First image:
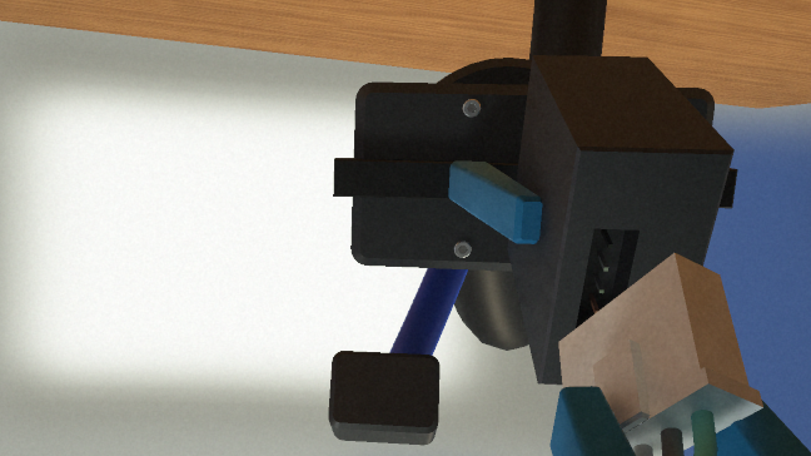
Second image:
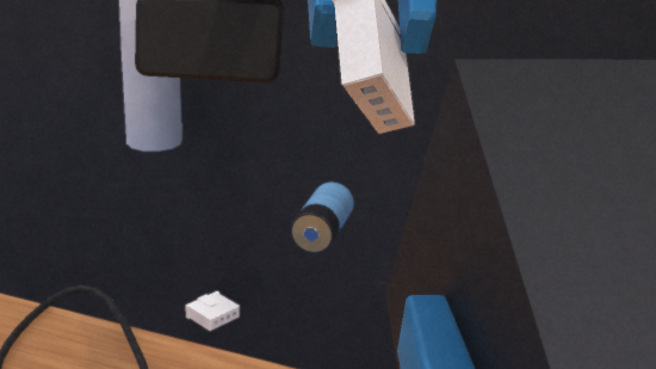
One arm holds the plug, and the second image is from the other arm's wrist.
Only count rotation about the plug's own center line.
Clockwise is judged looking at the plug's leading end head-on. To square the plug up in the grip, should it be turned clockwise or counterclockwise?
Clockwise
